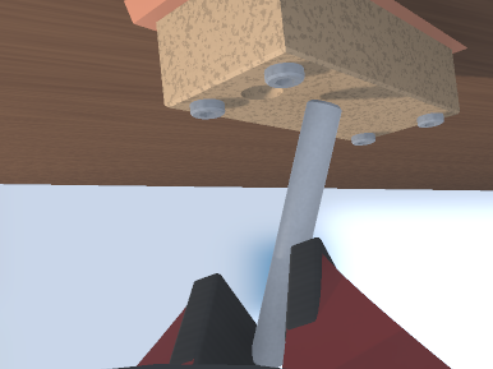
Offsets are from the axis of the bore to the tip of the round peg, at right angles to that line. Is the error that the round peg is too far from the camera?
Yes
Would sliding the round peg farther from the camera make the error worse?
Yes
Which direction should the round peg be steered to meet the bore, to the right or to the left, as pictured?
It should be steered to the left.
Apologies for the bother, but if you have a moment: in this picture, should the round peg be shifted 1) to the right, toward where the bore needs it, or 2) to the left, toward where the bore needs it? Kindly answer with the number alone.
2
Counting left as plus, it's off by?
-11.4 mm
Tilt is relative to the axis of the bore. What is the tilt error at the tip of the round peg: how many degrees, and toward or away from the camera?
8° toward the camera
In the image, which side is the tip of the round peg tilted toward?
Right
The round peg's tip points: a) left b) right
b
